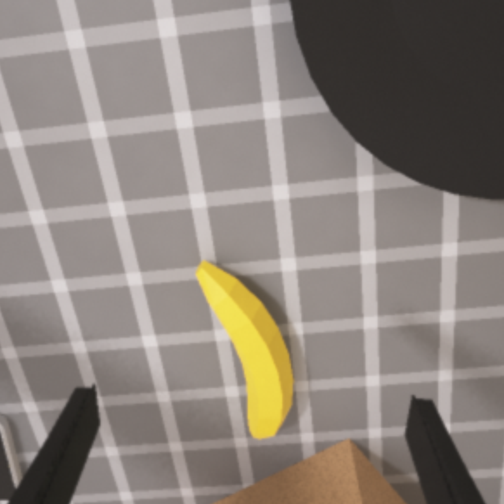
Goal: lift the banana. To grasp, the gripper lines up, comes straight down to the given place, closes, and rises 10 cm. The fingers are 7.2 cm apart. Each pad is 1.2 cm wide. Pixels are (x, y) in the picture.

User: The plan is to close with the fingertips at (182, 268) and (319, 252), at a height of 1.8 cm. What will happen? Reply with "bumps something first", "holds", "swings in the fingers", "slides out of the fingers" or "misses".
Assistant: misses
